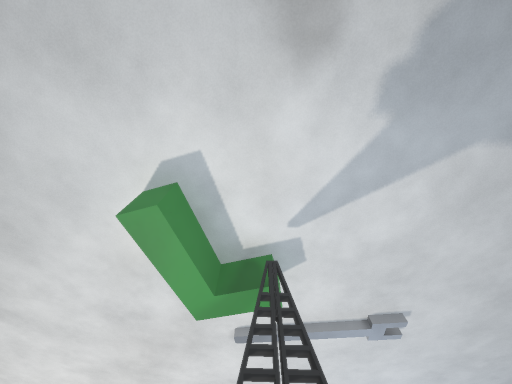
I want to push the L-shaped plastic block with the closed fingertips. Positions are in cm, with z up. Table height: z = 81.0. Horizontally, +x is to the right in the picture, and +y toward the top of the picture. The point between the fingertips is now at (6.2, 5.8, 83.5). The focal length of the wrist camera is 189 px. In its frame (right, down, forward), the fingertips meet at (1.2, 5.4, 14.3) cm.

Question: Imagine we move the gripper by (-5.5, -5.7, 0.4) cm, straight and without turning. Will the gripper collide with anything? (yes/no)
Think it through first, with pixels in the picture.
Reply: Path of the gripper's tip: (271, 262) to (207, 310)
Height above the table: 2.5 cm to 2.8 cm
After 2.7 cm, a finger hits the L-shaped plastic block at (253, 289).
Answer: yes

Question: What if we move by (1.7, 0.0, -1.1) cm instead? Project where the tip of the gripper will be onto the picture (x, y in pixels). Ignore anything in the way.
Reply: (292, 251)

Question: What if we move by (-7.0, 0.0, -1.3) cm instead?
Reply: (185, 249)

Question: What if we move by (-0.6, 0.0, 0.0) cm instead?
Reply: (264, 262)

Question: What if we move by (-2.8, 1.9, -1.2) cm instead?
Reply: (235, 233)

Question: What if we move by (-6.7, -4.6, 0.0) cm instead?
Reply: (192, 299)

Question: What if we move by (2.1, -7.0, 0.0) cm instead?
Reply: (290, 316)

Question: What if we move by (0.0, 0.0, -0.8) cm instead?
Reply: (271, 255)

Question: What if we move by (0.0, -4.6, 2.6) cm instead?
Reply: (271, 334)
